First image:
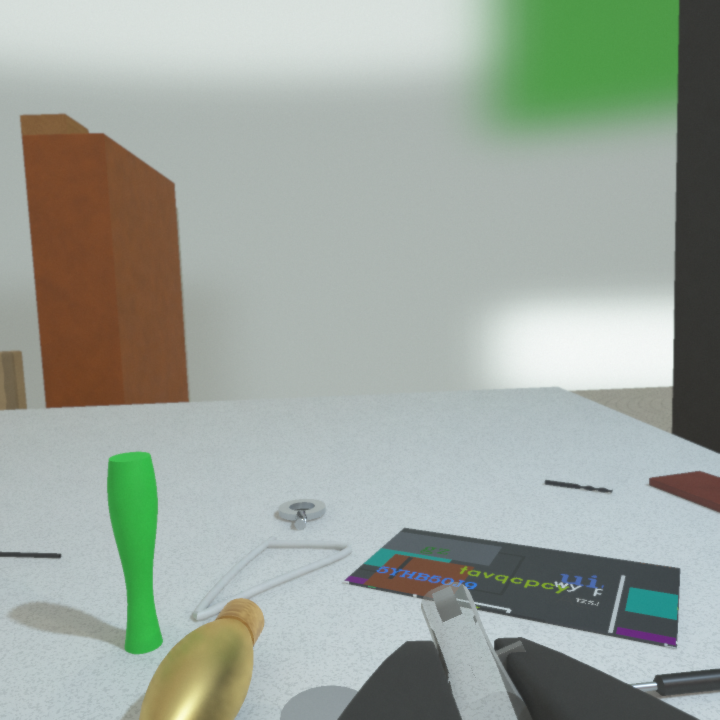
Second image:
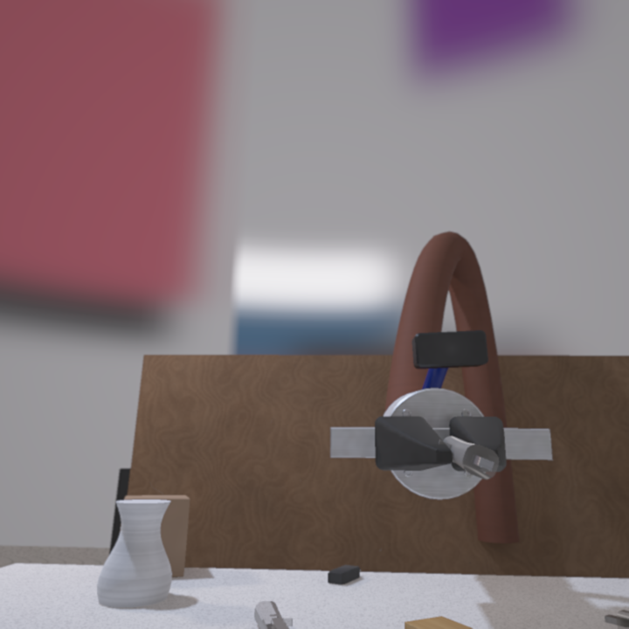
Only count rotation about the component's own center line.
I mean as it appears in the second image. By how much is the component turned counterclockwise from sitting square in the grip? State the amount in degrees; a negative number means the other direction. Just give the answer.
-22
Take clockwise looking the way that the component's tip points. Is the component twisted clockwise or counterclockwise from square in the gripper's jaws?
Counterclockwise
